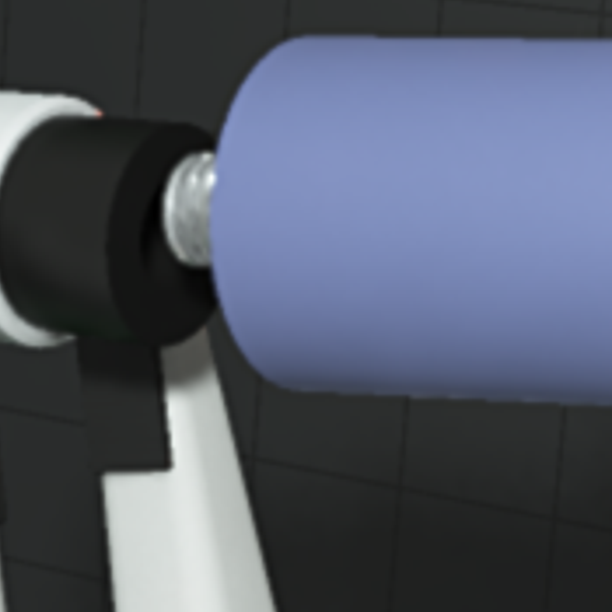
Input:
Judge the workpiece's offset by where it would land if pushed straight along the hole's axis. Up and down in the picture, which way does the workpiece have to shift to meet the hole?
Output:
Down
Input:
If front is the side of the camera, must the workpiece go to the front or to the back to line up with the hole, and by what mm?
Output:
To the back, 5.9 mm.
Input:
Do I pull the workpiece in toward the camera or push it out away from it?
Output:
Push it out away from the camera, 5.9 mm.
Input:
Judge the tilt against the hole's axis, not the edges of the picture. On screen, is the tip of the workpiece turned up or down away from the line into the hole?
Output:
down
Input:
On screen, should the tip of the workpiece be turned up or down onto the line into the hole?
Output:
up
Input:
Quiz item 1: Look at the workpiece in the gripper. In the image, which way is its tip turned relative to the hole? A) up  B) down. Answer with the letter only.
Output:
B
